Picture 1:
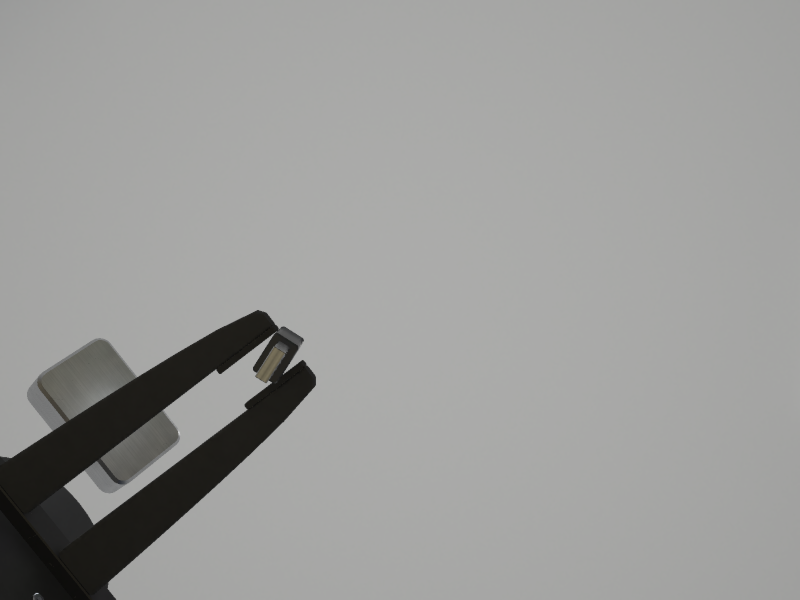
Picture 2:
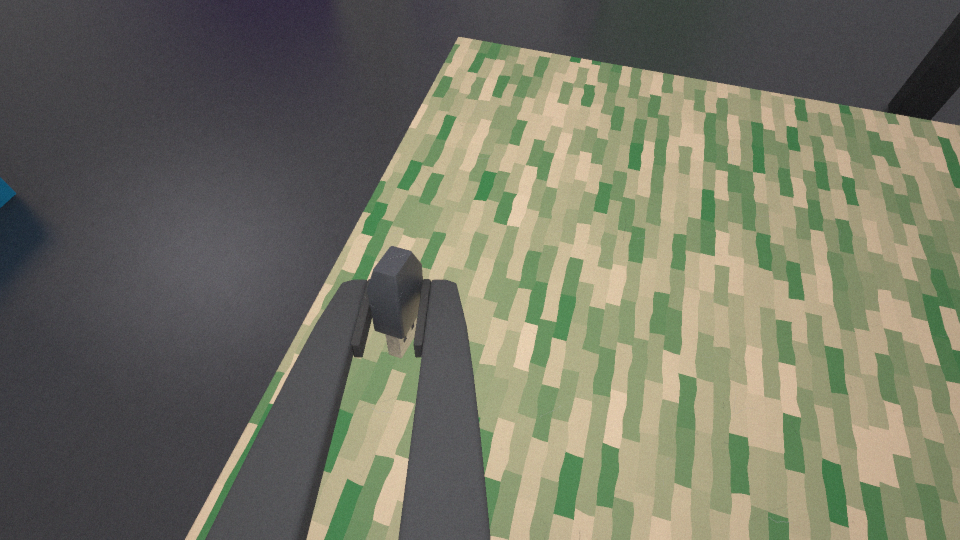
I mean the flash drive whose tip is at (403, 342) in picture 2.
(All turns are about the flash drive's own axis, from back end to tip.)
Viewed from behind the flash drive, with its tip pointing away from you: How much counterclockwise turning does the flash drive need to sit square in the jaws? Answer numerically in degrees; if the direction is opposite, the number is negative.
19.8
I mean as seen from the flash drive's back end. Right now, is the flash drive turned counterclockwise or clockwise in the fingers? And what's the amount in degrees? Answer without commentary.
clockwise, 19.8°
